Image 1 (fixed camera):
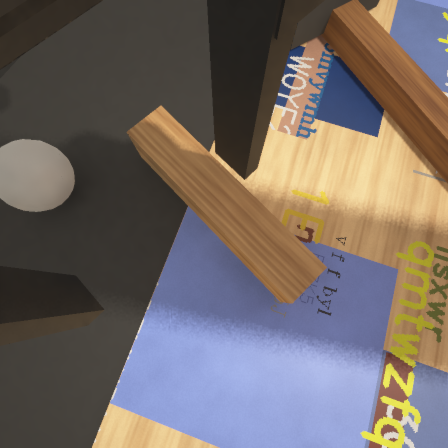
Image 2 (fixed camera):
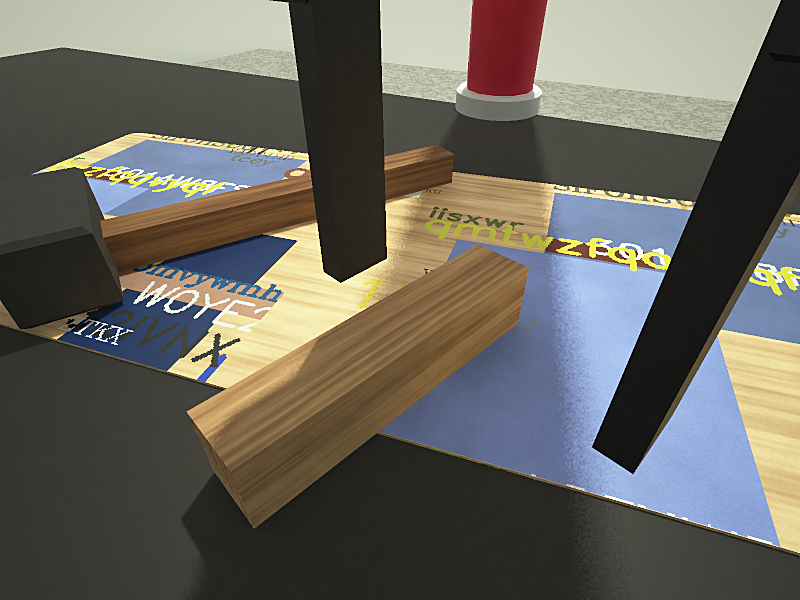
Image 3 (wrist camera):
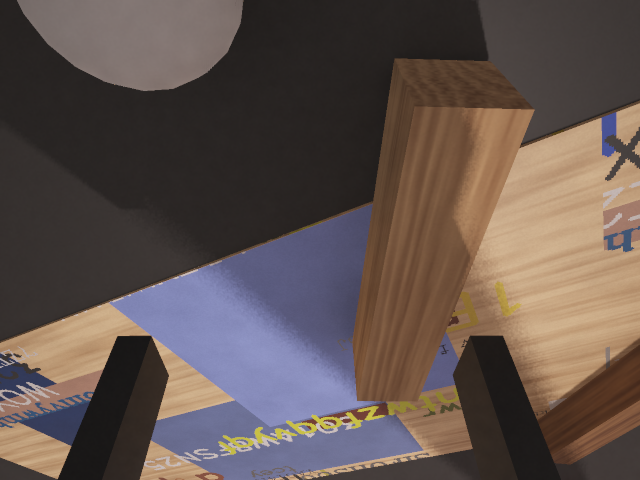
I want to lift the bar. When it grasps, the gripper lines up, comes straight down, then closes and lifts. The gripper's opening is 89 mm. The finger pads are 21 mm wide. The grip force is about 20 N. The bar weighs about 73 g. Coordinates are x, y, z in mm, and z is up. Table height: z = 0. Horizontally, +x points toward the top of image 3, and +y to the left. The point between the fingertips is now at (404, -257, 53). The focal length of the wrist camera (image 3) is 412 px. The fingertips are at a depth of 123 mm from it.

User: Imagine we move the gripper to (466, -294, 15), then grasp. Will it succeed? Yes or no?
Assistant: Yes
